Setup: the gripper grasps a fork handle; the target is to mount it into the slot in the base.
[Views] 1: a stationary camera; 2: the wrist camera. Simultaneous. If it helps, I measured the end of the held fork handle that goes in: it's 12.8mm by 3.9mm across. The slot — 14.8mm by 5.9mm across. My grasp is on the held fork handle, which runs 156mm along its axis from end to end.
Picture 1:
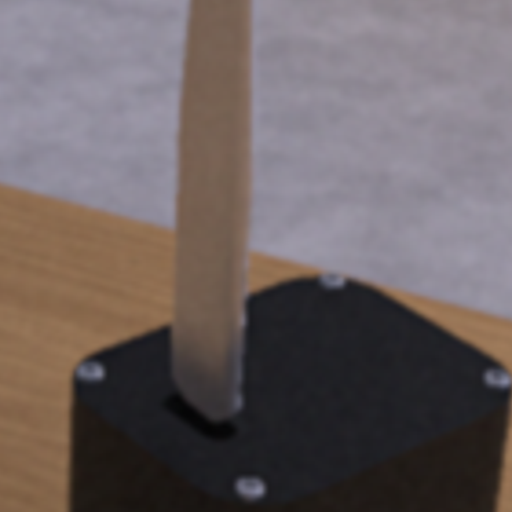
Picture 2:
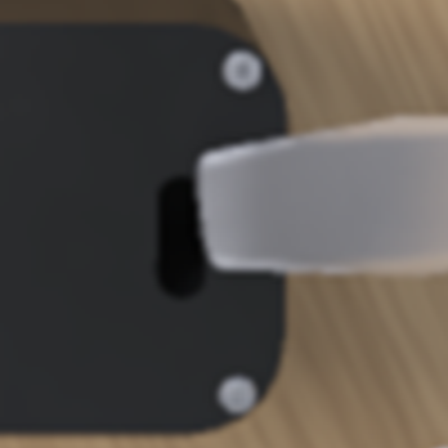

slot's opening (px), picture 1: (199, 416)
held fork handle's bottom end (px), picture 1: (204, 405)
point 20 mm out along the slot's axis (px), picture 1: (206, 305)
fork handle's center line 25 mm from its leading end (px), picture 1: (209, 296)
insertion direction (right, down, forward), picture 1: [-0.03, 0.89, 0.46]
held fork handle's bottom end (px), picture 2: (211, 210)
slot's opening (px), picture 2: (181, 237)
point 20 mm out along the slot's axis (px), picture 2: (185, 282)
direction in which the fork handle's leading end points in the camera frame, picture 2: [-0.22, 0.02, 0.97]
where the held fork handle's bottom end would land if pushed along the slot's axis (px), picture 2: (210, 199)
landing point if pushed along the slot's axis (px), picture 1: (202, 437)

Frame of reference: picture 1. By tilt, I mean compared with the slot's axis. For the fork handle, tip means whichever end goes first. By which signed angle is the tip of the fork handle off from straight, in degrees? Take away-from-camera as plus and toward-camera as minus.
+18.9°

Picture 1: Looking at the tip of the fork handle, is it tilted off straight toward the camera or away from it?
Away

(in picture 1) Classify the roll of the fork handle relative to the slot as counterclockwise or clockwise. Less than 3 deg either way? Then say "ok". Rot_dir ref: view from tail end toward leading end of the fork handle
counterclockwise

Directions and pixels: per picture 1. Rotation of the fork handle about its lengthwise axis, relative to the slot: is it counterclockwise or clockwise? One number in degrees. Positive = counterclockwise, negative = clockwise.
+5.3

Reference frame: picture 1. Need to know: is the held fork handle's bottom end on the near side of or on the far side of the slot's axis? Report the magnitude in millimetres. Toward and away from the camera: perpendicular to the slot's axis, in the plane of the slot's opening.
near side, 5.6 mm

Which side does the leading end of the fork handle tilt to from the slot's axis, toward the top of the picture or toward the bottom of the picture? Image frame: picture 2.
down

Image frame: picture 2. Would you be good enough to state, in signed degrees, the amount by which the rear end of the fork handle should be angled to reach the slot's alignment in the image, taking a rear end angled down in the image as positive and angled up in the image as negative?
+13.6°
